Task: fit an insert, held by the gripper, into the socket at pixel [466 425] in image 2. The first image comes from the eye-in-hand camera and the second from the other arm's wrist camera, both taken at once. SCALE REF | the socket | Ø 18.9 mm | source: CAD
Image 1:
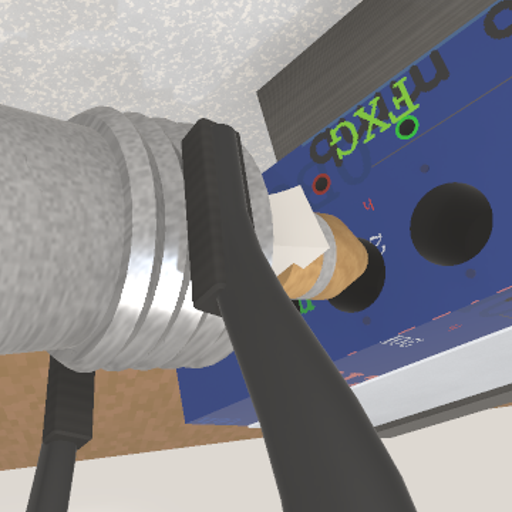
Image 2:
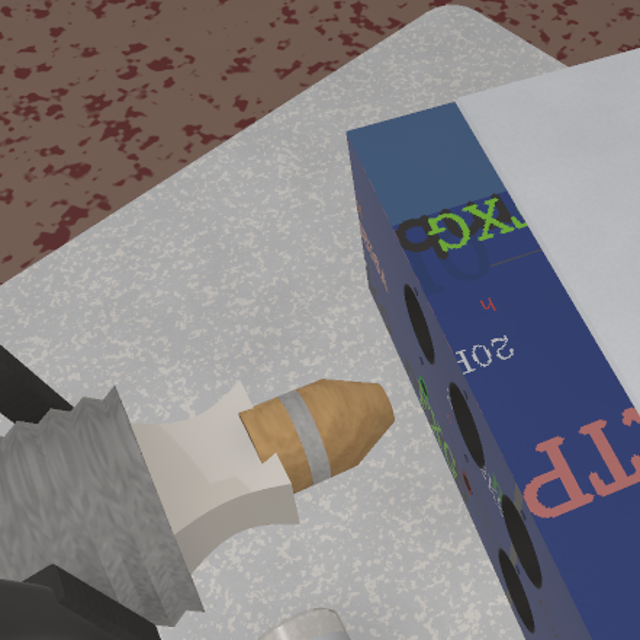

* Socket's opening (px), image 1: x=351, y=274
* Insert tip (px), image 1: x=352, y=259
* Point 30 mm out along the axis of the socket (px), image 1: x=268, y=254
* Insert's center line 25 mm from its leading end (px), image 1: x=270, y=252
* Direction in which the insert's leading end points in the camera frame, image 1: [0.85, 0.10, 0.52]
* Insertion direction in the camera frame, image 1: [0.81, 0.21, 0.55]
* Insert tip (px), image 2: x=385, y=403
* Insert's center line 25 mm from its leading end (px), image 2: x=267, y=452
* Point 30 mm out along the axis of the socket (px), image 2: x=324, y=478
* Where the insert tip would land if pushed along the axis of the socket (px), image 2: x=448, y=380
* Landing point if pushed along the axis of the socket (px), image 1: x=388, y=268
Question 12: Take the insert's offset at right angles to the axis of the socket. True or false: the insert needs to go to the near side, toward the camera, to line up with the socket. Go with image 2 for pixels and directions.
True
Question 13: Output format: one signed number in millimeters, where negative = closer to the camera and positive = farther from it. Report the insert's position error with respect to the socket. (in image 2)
2.0
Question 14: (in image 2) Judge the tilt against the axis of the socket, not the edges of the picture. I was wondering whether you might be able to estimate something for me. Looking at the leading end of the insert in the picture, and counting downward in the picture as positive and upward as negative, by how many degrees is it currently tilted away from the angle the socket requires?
-3.1°
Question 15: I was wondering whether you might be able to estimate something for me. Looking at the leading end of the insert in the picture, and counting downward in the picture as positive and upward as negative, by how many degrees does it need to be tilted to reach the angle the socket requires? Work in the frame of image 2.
+3.1°
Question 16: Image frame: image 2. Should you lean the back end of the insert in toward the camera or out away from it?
away
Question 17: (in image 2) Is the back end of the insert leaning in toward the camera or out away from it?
toward
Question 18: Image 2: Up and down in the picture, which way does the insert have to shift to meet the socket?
Down
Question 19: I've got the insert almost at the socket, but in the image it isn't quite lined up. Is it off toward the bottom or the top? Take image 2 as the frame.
top
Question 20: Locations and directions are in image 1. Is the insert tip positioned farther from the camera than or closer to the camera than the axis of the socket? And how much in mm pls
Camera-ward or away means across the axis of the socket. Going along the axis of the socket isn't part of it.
9.5 mm closer
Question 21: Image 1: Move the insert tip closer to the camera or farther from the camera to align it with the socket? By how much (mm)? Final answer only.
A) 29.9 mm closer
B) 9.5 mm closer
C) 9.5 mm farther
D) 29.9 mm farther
C
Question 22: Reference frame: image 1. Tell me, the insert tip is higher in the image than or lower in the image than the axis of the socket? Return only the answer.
Higher
